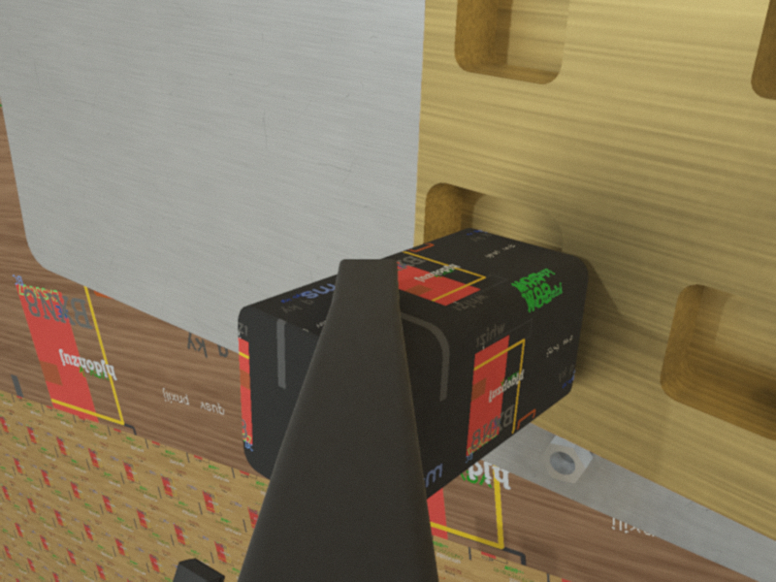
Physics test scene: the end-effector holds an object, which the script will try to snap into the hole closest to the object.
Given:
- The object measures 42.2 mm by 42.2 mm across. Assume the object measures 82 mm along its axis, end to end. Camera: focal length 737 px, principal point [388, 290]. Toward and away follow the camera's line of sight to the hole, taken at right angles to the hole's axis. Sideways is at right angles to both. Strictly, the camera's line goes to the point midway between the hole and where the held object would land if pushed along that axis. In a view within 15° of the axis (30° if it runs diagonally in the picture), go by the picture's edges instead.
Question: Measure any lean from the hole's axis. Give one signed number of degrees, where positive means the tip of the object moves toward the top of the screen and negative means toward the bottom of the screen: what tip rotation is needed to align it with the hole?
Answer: 2
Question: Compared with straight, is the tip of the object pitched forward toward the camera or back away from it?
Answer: The tip is pitched back away from the camera.
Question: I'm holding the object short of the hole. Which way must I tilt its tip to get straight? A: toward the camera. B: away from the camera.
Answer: A
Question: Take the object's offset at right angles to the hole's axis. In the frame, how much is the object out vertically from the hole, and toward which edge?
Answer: 14.0 mm, toward the bottom edge
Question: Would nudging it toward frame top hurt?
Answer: No
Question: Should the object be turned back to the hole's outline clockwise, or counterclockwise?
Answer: clockwise
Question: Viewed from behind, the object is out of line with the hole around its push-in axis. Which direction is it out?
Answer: Counterclockwise
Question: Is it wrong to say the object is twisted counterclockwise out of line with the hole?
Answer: No
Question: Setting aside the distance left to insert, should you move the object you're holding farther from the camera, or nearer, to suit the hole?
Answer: Farther
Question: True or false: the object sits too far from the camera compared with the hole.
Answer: False
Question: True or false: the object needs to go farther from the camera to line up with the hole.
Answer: True
